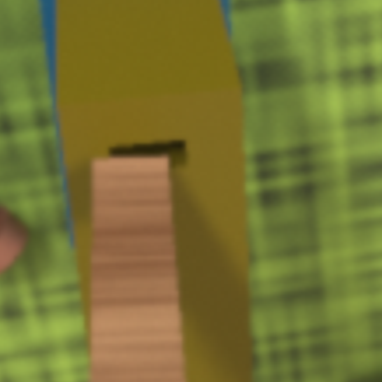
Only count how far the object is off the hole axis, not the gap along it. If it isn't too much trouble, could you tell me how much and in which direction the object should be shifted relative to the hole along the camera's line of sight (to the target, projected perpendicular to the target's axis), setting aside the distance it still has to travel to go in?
1 mm toward the camera

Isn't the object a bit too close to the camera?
No

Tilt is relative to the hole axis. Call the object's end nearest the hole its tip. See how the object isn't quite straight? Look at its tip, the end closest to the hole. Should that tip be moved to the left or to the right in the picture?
Left

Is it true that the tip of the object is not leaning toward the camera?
Yes

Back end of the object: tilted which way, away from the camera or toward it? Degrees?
Toward the camera, 1.6°

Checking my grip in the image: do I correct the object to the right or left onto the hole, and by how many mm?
Right, 2 mm
